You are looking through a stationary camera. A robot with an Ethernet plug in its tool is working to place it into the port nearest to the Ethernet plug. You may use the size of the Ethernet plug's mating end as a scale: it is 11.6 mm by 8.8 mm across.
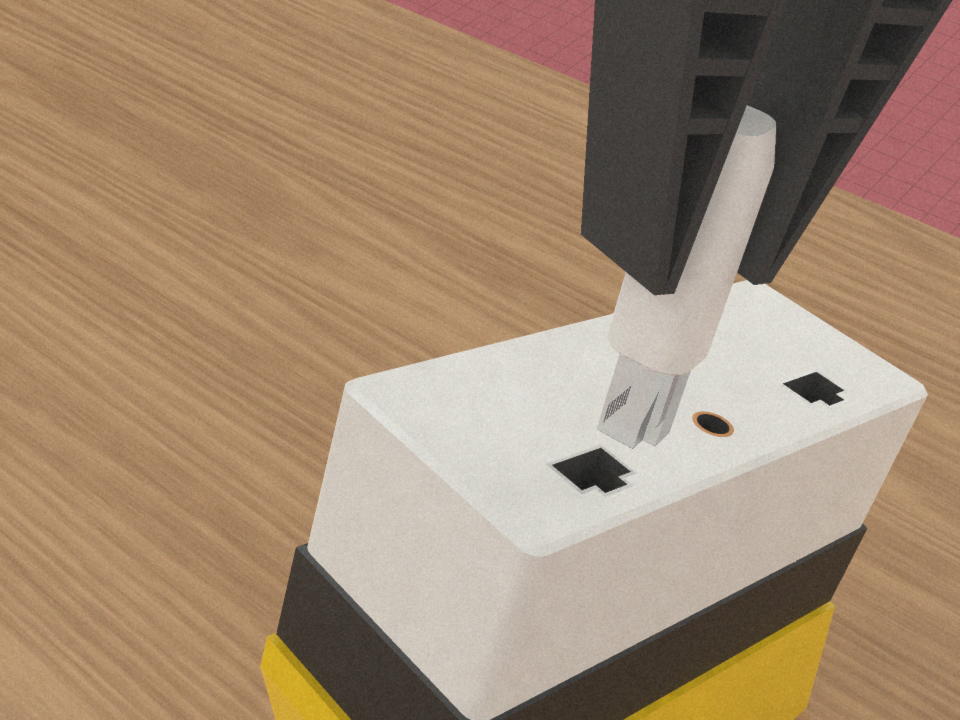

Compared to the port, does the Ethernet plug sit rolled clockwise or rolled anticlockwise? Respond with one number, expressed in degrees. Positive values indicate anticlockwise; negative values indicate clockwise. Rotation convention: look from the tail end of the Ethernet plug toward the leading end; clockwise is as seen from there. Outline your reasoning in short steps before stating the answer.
Across its leading end, its midline runs from (607, 412) to (655, 437)
Matched to the port, that would run from (611, 409) to (651, 440)
So it's rolled about 15° anticlockwise
So: 15
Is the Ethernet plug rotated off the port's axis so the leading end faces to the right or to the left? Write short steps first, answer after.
Leading end at (631, 424)
20 mm back along its center line: (666, 318)
If it were straight, that would be at (671, 317)
The difference has a component of 4.9 px to the left
At about 6.75 px/mm, that's 4.9 / 6.75 = 0.7 mm
Its tail end leans asin(0.7 / 20) = 2° that way, so its leading end points to the right
So: right
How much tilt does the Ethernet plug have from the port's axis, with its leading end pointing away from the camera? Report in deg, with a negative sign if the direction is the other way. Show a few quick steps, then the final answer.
Leading end at (631, 424)
20 mm back along its center line: (666, 318)
If it were straight, that would be at (671, 317)
The difference has a component of 3.5 px nearer to the camera
At about 2.9 px/mm, that's 3.5 / 2.9 = 1.2 mm
Its tail end leans asin(1.2 / 20) = 3° that way, so its leading end points further from the camera
So: 3
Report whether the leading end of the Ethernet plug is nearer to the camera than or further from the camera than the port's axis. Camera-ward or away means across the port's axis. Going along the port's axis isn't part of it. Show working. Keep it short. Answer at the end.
Leading end at (631, 424), port at (591, 468)
Gap along the axis ≈ 11.7 mm
Pushed straight in, it lands at (609, 483)
Its miss has a component of 7.2 px nearer to the camera
Scale that way ≈ 3.35 px/mm
Offset = 7.2 / 3.35 = 2.1 mm
So: nearer
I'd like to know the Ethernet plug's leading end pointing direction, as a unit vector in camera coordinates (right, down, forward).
[-0.19, 0.81, 0.55]
